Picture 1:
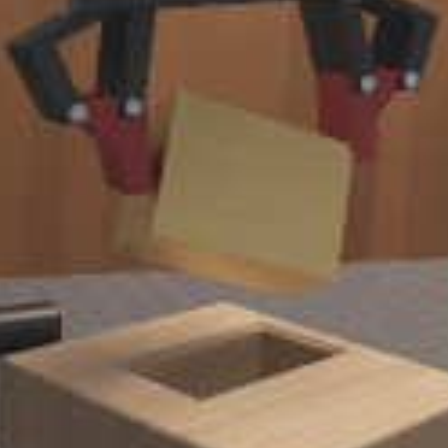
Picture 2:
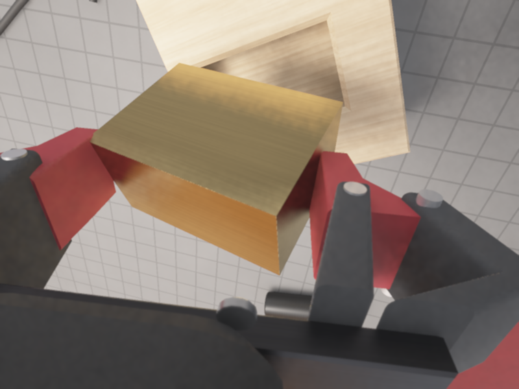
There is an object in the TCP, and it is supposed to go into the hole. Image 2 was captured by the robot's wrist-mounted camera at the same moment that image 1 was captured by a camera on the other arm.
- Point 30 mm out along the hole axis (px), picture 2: (247, 108)
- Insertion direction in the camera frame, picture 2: [0.19, -0.50, 0.84]
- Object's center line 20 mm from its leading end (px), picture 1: (234, 201)
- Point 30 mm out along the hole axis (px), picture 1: (240, 255)
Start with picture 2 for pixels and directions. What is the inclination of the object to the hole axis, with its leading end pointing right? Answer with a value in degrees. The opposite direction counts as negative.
17
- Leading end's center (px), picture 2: (257, 120)
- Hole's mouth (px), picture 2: (264, 89)
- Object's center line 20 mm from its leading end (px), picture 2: (227, 158)
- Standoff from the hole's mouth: 25 mm
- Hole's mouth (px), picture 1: (234, 356)
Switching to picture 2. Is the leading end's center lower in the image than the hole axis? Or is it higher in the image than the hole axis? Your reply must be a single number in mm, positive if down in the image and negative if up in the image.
5
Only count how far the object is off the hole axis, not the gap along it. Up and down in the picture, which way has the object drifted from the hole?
Down
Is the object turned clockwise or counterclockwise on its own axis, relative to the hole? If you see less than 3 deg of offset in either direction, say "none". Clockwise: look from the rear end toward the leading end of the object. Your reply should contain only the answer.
Clockwise
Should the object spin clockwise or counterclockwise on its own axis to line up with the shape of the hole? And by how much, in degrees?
23 deg counterclockwise
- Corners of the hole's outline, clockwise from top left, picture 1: (118, 364), (263, 324), (342, 350), (200, 396)
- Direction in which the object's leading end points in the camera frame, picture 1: [-0.13, 0.93, -0.34]
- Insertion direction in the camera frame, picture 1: [-0.06, 0.99, 0.13]
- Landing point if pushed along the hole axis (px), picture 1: (219, 351)
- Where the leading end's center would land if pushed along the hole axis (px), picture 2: (269, 103)
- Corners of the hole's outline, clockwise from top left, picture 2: (187, 72), (326, 20), (345, 107), (217, 143)
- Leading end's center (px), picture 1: (224, 267)
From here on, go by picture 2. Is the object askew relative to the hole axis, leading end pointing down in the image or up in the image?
Up
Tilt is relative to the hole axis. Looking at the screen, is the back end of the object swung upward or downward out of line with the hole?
downward
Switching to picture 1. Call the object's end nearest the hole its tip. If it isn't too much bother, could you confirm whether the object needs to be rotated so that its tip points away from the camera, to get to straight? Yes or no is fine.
Yes
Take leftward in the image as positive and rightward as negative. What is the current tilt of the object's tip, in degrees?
6°
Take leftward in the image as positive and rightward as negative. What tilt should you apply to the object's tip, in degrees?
-6°
